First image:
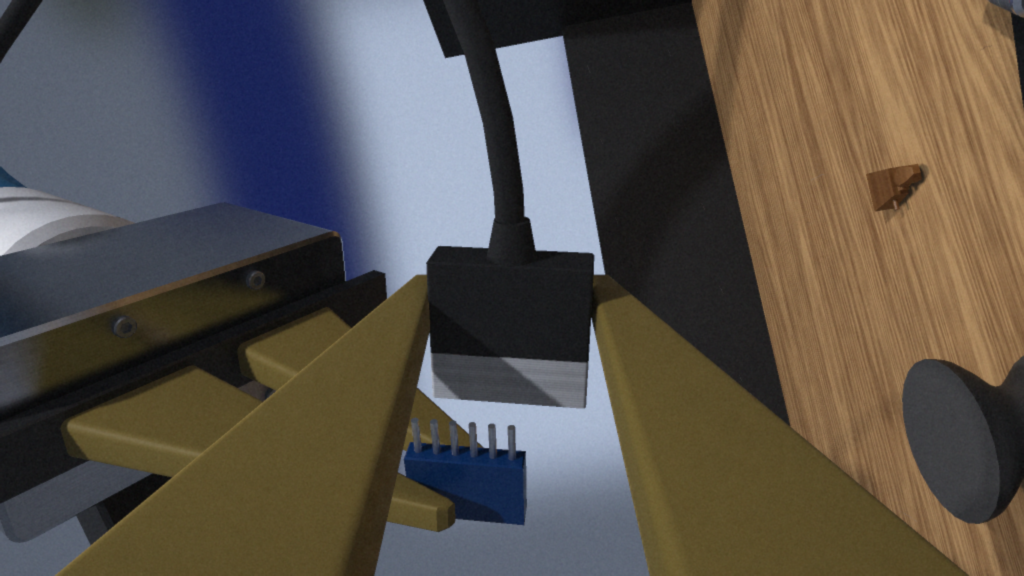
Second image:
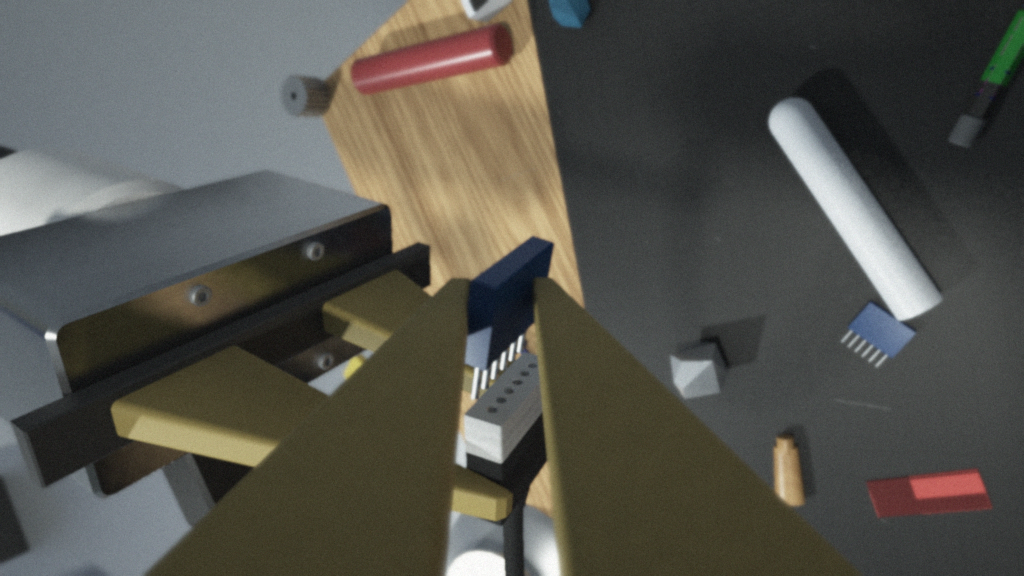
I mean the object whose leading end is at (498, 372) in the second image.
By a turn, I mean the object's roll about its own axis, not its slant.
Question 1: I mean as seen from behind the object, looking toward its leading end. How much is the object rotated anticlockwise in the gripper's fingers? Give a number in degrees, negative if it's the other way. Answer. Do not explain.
-27.4
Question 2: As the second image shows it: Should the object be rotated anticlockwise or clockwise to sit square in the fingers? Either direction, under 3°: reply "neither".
anticlockwise
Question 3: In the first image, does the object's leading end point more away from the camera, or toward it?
toward
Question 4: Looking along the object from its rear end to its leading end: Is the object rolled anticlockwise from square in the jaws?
no
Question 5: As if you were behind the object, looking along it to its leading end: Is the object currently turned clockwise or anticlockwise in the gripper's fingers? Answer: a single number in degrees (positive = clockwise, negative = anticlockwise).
+27.4
